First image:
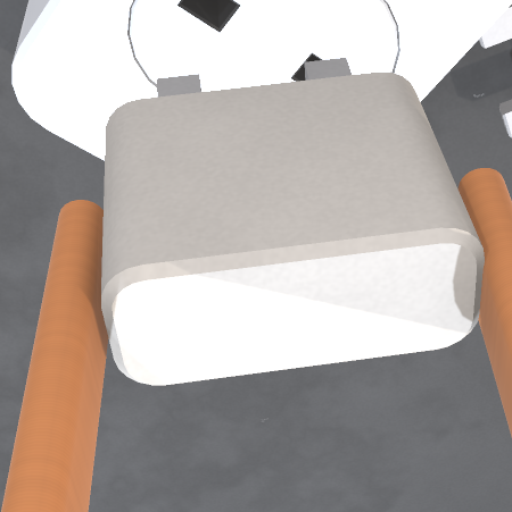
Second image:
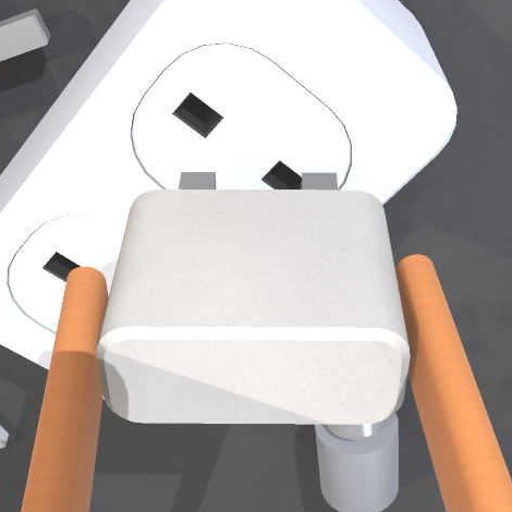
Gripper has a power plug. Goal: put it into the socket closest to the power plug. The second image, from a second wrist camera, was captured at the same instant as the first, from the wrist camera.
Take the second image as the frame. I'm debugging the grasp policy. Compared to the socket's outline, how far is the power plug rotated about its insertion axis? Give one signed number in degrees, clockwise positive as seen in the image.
-41°

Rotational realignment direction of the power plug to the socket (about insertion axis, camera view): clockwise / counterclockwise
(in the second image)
clockwise

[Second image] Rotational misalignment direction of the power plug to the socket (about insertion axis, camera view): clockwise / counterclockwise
counterclockwise

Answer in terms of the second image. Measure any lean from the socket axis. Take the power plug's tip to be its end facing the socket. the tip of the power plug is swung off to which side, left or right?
right

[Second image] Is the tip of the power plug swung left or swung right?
It's swung right.

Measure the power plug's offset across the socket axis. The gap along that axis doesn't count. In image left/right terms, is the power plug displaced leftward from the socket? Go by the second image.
No

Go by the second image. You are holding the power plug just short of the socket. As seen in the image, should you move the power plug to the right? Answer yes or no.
No

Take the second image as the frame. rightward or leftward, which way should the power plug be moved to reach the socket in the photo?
leftward
